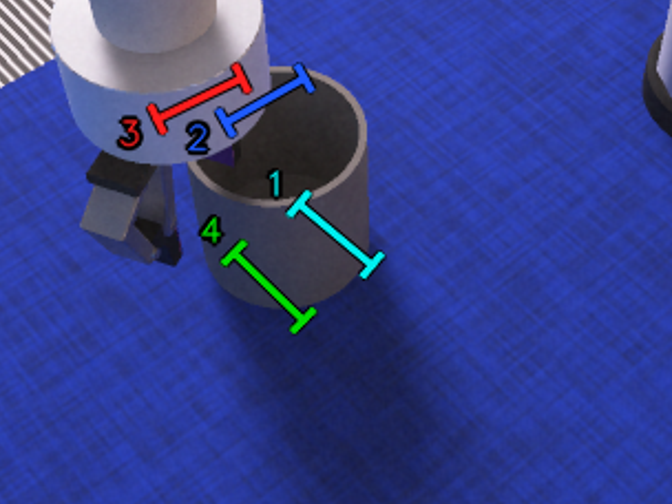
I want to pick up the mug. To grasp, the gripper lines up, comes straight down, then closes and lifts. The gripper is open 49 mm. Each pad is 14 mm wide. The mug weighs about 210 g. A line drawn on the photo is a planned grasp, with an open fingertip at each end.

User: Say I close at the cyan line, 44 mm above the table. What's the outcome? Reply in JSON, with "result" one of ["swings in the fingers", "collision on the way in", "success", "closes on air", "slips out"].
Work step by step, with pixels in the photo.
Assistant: Open fingertips: (298, 203) and (372, 265)
Way in: clear.
The fingers overlap it by 38 mm from their tips.
Width at the pads: 4 mm
Once gripped, the pads press on it head-on.
Weight: about 210 g
Center of mass: (275, 189), 45 mm horizontally from the middle of where it's gripped
The pads can hold that.
Answer: {"result": "success"}
